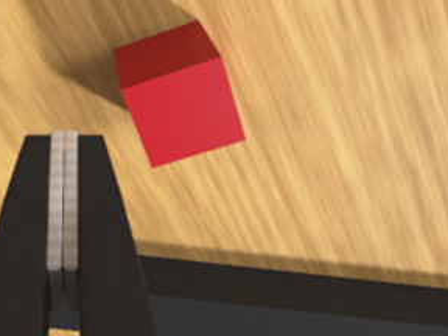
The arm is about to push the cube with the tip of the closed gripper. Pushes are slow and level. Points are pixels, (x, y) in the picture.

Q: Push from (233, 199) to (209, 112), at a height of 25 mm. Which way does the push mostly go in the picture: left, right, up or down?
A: up

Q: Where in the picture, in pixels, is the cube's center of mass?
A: (175, 91)

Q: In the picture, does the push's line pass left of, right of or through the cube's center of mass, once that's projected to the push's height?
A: Right of it

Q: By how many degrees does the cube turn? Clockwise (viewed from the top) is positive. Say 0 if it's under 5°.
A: -17
